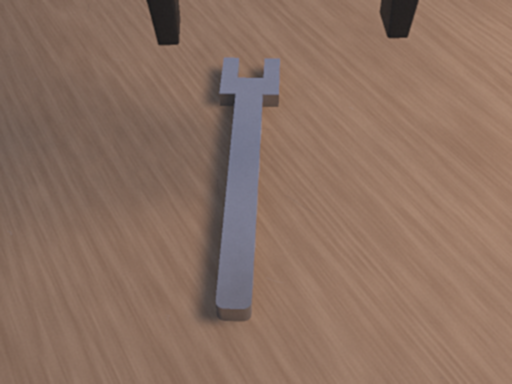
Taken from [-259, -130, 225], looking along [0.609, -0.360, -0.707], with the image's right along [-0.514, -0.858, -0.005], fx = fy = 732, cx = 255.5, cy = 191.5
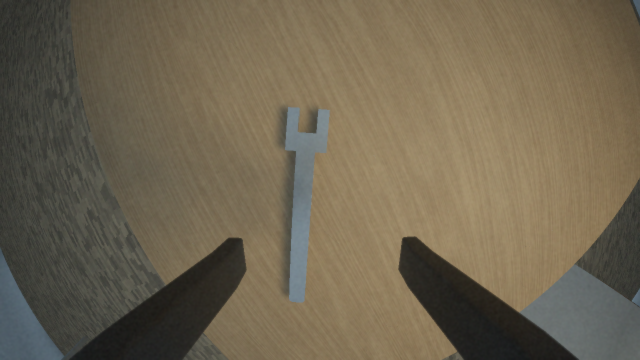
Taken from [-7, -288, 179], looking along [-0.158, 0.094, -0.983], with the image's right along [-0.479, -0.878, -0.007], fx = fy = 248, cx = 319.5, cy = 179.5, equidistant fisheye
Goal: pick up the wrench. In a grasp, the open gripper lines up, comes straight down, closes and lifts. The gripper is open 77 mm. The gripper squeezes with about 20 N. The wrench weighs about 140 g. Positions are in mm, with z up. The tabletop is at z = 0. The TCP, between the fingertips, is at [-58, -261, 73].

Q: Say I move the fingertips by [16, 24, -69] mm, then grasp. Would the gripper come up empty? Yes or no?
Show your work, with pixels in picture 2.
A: Open fingertips: [234, 208] and [335, 209]
Their height above the table: 5 mm
Way in: clear.
The fingers overlap it by 3 mm from their tips.
Width at the pads: 12 mm
Once gripped, the pads press on it head-on.
Weight: about 140 g
Center of mass: [302, 206], 2 mm horizontally from the middle of where it's gripped
The pads can hold that.
Answer: No

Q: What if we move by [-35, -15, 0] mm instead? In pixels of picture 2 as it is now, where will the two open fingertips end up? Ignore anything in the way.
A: [304, 295] and [442, 286]

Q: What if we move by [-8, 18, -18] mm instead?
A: [236, 264] and [367, 265]

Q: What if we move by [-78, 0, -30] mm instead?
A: [320, 319] and [422, 311]
